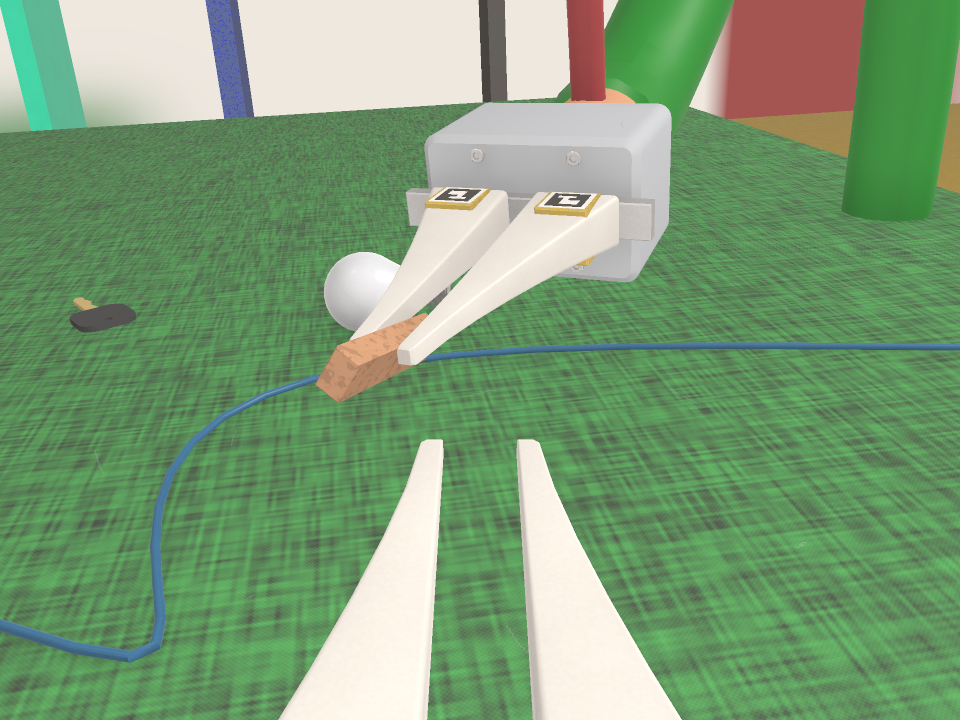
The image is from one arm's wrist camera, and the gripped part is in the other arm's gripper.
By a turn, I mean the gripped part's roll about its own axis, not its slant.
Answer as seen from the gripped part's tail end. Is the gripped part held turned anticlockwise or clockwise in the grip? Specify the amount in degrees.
31° anticlockwise
